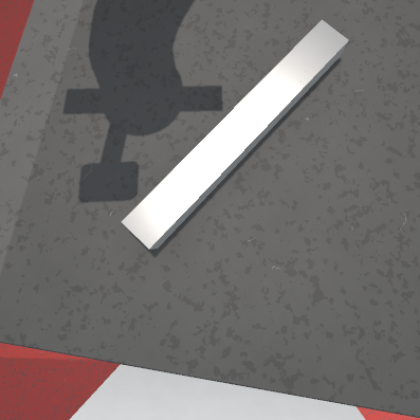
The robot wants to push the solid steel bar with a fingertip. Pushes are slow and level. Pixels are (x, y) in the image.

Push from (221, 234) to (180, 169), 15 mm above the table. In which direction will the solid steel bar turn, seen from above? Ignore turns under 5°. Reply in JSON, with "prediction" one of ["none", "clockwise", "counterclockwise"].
{"prediction": "clockwise"}
